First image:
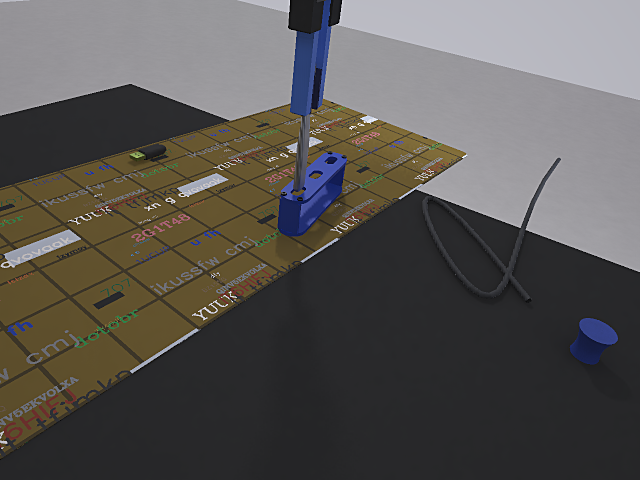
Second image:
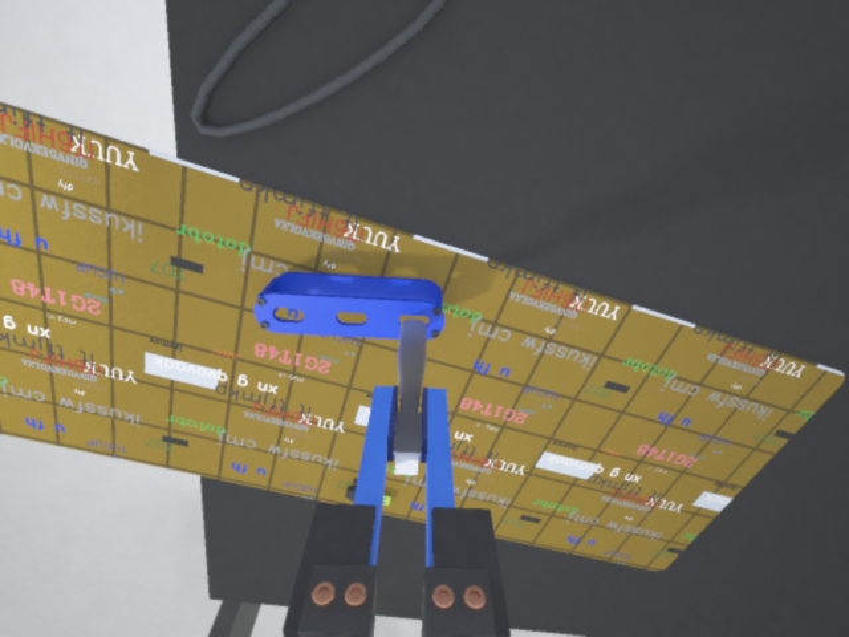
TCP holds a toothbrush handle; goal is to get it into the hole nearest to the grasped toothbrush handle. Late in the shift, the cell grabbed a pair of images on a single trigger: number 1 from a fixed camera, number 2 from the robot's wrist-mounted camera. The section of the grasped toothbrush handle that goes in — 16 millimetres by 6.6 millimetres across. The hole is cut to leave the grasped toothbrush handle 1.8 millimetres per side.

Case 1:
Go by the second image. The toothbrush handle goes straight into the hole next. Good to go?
Yes. It's lined up and straight, so guide it straight in.
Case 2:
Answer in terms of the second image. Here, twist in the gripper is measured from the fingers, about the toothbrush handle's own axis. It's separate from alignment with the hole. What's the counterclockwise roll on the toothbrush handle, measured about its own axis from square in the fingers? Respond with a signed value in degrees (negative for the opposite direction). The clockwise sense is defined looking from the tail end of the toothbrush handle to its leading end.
0
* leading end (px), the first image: (298, 189)
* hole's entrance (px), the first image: (298, 190)
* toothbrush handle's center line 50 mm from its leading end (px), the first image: (303, 138)
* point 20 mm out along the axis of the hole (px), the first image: (300, 171)
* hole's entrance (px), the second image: (413, 321)
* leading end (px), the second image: (413, 322)
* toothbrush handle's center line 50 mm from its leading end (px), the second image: (411, 366)
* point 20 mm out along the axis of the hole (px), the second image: (413, 337)
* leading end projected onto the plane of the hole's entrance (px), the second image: (413, 321)
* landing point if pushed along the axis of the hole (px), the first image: (298, 190)
